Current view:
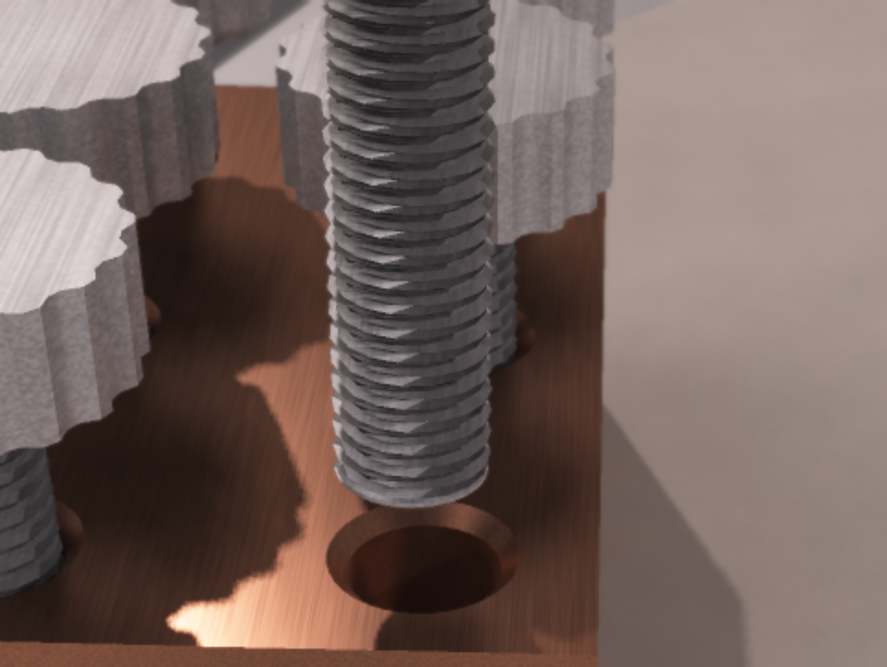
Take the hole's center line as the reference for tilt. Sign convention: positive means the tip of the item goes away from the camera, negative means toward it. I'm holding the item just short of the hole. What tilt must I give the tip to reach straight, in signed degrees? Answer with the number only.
3
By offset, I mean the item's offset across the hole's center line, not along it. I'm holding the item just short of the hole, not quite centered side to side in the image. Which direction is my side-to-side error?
Leftward.
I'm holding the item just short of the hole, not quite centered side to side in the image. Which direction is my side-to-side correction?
Rightward.
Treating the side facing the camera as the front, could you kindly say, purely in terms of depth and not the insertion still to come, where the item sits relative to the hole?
In front of it
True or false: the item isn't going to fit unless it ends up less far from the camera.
False
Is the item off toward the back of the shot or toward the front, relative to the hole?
Toward the front
